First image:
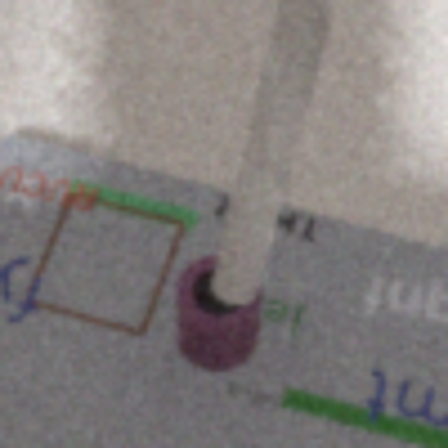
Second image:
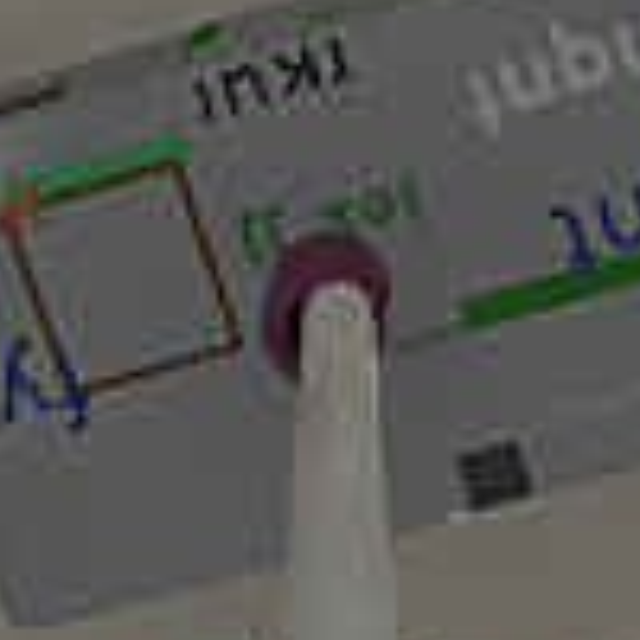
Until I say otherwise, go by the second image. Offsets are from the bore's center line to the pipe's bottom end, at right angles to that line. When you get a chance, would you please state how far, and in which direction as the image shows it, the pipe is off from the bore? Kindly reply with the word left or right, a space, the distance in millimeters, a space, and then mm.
right 1 mm
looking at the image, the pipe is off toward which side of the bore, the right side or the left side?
the right side
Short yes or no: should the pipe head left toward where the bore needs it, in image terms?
Yes
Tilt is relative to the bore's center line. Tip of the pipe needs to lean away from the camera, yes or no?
No
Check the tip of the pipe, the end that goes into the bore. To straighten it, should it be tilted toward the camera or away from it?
Toward the camera
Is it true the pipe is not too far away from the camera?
Yes
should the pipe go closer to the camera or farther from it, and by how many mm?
farther from the camera, 2 mm
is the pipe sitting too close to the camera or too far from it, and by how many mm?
too close to the camera, 2 mm
